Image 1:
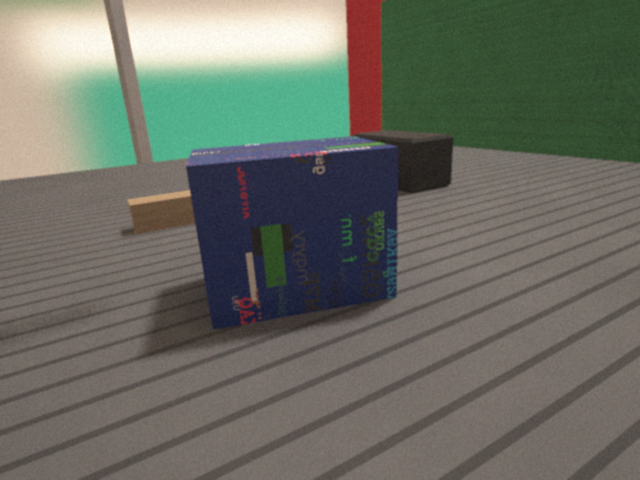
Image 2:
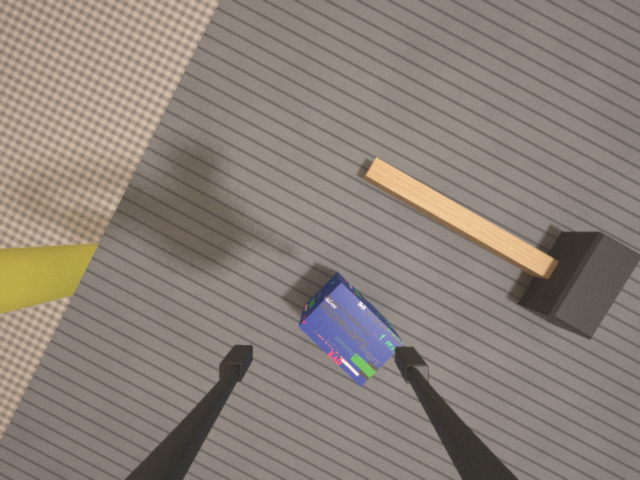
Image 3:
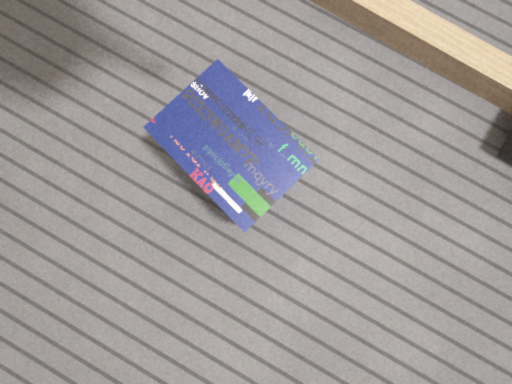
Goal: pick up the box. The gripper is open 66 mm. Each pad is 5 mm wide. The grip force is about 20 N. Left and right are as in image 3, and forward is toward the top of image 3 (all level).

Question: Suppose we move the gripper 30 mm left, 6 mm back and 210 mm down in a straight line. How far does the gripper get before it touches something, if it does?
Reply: About 122 mm
